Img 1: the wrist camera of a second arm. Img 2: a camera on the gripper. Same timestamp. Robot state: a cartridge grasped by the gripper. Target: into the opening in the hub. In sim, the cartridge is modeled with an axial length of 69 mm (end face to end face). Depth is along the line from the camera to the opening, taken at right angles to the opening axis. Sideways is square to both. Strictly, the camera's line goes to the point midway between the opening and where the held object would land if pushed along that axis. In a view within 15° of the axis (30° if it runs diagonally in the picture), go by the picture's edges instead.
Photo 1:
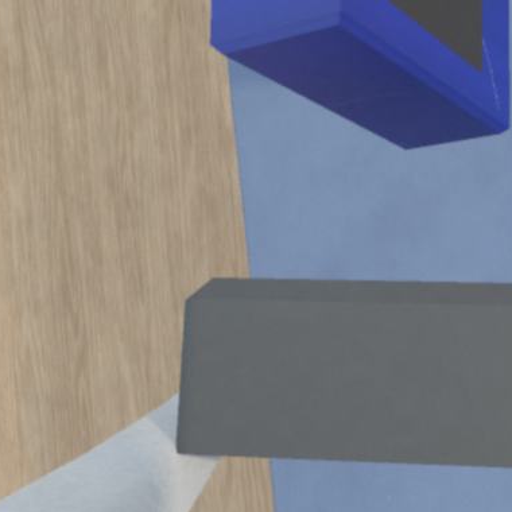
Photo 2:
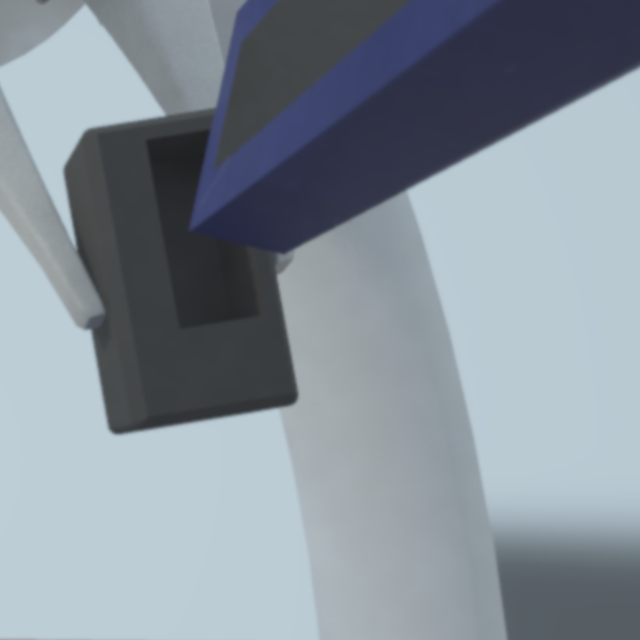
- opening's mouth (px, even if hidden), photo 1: (372, 307)
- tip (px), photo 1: (378, 99)
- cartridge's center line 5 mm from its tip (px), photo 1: (378, 55)
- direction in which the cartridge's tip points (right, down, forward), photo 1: [0.00, 0.99, -0.11]
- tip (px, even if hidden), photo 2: (257, 135)
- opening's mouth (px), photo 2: (205, 227)
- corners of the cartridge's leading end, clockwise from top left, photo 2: (237, 22), (320, 43), (276, 250), (192, 229)
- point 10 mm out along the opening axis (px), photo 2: (231, 205)
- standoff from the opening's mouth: 0.0220 m
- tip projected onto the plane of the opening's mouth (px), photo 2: (193, 194)
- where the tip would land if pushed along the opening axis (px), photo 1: (369, 299)
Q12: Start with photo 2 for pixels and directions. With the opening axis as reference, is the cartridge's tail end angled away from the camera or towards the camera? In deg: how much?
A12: away, 1°
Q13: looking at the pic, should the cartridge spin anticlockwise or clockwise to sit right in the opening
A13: anticlockwise
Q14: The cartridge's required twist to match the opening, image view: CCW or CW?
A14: CCW
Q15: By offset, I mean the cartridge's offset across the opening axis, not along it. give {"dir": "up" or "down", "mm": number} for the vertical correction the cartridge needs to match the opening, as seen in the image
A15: {"dir": "down", "mm": 6.1}
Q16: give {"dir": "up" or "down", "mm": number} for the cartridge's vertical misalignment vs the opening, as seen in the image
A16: {"dir": "up", "mm": 6.1}
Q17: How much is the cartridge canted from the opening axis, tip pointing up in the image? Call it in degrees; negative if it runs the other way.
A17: +1
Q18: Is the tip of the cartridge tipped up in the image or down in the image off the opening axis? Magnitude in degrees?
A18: up, 1°
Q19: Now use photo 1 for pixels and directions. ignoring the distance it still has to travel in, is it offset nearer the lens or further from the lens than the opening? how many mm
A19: nearer the lens, 6.6 mm
